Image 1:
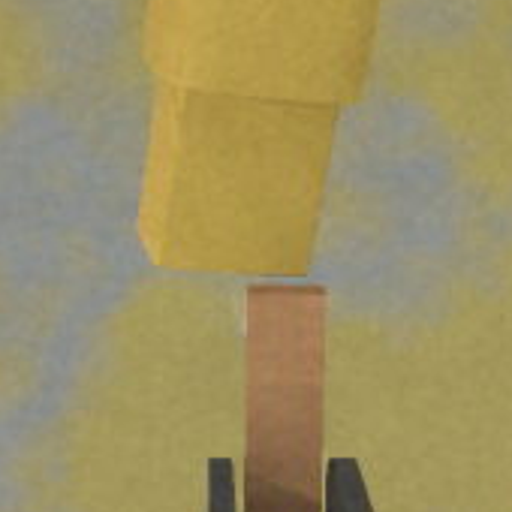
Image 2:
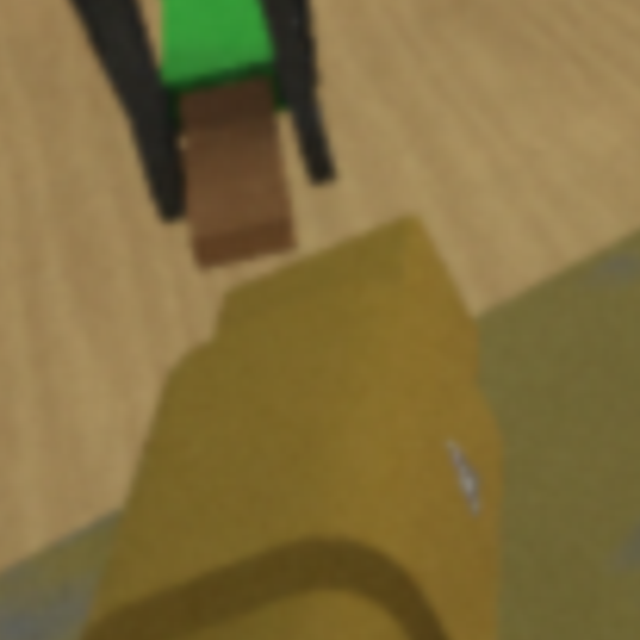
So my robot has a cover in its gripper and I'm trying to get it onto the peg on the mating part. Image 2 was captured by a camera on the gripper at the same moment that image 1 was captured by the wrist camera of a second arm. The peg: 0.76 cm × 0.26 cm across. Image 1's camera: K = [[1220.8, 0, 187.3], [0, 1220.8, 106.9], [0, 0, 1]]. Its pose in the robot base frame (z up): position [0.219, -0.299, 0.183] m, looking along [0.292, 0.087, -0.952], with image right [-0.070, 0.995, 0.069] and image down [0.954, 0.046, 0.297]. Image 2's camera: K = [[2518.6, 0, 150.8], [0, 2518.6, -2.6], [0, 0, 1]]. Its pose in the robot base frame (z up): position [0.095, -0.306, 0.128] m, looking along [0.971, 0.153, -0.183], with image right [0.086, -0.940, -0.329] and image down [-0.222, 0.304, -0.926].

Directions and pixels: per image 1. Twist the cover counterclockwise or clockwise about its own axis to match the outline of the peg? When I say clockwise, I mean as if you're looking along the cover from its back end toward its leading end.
Clockwise
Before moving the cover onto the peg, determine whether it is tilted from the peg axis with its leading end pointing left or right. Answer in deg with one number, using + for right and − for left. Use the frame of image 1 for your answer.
-9
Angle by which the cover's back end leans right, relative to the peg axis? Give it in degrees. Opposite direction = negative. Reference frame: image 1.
+9
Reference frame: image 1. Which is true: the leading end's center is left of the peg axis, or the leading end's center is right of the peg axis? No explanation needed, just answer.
Left
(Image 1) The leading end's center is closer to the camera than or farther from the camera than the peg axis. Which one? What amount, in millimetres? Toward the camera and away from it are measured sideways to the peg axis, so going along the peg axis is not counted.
Farther, 6.4 mm
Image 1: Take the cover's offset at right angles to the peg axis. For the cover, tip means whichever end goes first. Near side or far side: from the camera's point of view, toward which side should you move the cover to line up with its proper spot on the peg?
Near side
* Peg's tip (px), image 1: [285, 289]
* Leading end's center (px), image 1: [220, 253]
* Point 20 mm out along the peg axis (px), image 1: [289, 86]
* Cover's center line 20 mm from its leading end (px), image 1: [251, 63]
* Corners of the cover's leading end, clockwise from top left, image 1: [134, 228], [279, 238], [310, 278], [153, 269]
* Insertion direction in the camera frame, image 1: [0.00, 0.98, 0.19]
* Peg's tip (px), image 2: [244, 244]
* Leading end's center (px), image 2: [350, 313]
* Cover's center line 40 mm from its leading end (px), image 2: [300, 597]
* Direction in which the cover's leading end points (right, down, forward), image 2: [0.15, -0.29, 0.95]
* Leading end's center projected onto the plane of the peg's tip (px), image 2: [349, 305]
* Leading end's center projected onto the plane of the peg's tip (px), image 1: [220, 267]
